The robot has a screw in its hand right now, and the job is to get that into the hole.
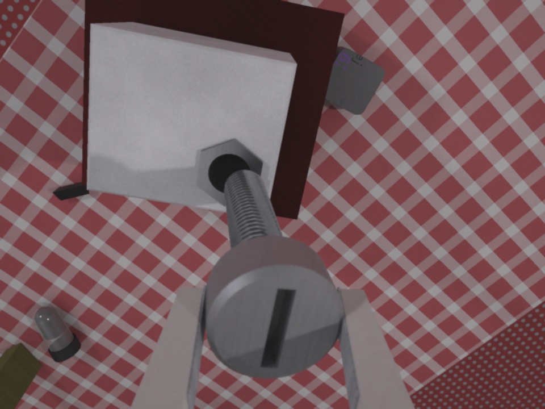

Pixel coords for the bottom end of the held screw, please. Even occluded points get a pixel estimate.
[244, 188]

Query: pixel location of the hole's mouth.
[229, 174]

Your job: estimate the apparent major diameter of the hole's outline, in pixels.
43 px

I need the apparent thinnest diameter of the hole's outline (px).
40 px

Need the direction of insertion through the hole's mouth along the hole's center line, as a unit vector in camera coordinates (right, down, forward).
[-0.01, -0.39, 0.92]

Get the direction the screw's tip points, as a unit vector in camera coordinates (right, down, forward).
[-0.14, -0.40, 0.91]

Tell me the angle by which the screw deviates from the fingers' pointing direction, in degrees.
14 degrees

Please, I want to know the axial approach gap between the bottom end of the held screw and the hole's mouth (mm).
5.9 mm

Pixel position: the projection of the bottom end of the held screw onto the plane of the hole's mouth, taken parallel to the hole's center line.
[244, 183]

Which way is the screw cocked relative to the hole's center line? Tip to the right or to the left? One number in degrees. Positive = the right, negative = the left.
-7

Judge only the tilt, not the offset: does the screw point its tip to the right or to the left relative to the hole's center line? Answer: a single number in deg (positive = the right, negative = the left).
-7

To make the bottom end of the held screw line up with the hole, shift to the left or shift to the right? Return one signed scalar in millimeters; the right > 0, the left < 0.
-8.3

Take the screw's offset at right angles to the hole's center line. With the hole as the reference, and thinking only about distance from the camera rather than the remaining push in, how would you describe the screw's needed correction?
Closer to the camera

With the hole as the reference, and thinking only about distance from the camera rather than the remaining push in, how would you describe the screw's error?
Further from the camera than the target
